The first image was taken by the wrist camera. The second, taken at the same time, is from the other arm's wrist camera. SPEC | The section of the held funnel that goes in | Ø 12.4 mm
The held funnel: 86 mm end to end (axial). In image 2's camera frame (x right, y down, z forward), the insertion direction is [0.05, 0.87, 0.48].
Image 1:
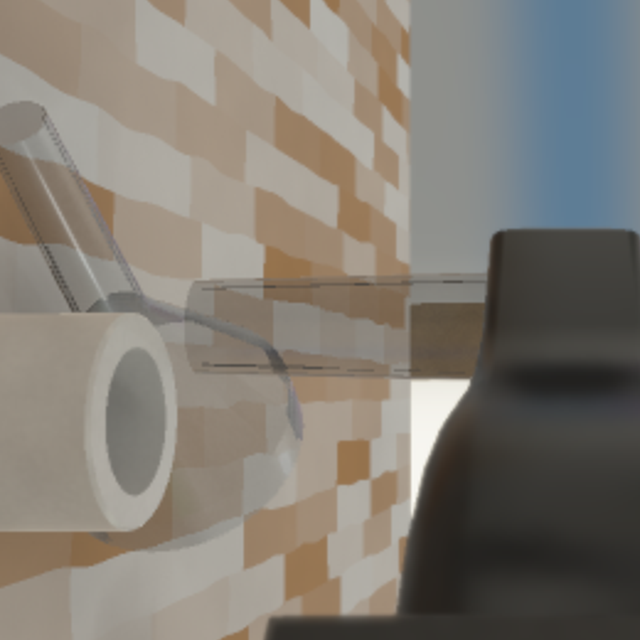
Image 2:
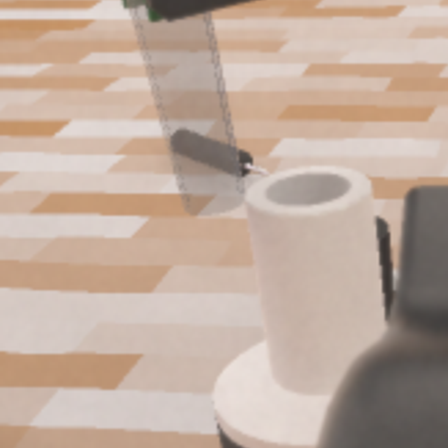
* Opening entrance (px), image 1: [137, 421]
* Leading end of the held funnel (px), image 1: [198, 326]
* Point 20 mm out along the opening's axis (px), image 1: [341, 419]
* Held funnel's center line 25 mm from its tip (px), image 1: [432, 326]
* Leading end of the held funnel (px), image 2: [215, 203]
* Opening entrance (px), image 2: [308, 188]
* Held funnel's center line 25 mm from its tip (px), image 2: [179, 49]
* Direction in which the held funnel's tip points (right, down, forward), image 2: [0.12, 0.88, 0.46]
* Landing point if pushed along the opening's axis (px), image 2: [216, 211]
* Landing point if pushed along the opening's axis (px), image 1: [185, 326]
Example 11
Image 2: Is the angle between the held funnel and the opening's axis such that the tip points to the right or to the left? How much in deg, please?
Right, 4 deg
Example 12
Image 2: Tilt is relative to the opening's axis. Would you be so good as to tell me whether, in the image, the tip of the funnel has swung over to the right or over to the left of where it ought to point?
It has swung 4° over to the right.
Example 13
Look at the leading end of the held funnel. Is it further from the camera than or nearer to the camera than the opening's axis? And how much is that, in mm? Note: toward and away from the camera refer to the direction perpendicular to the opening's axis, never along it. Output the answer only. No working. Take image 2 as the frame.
Nearer, 4.6 mm
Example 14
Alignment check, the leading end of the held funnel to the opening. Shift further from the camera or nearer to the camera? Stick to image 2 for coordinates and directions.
Further
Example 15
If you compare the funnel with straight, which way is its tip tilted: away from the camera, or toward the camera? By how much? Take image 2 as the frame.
Toward the camera, 2 degrees
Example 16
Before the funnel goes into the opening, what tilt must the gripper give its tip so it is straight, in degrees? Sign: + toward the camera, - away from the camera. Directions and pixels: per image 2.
-2°
